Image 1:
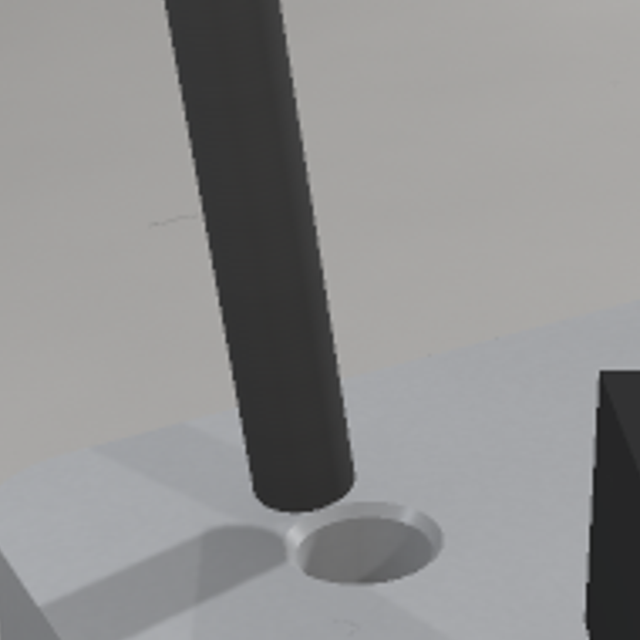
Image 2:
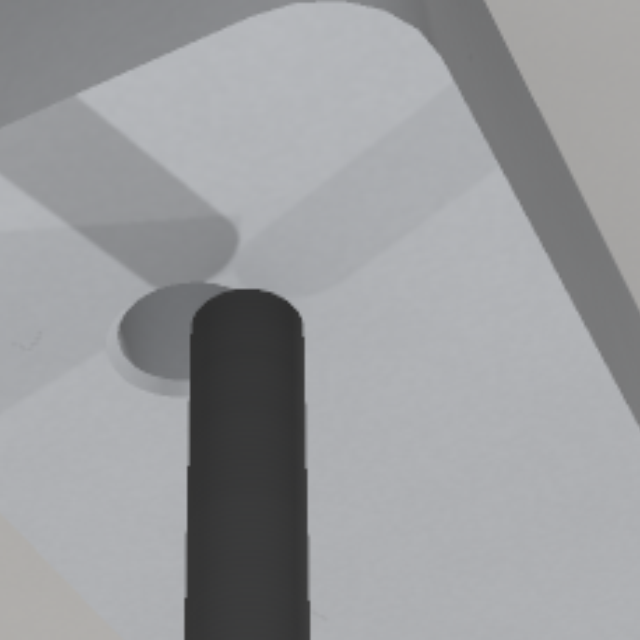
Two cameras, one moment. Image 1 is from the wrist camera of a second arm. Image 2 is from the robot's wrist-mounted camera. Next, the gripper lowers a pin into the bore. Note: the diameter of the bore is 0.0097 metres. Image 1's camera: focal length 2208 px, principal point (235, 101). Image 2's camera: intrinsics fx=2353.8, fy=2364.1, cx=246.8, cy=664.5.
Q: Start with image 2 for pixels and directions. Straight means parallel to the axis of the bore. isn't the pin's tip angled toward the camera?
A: no

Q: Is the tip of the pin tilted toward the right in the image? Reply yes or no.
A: yes

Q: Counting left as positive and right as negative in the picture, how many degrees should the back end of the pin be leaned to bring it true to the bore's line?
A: -6°

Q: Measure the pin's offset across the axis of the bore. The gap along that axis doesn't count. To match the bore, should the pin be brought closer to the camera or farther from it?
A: Farther

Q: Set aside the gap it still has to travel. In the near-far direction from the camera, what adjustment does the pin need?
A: Move it farther from the camera.

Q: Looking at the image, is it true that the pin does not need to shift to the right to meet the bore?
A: Yes
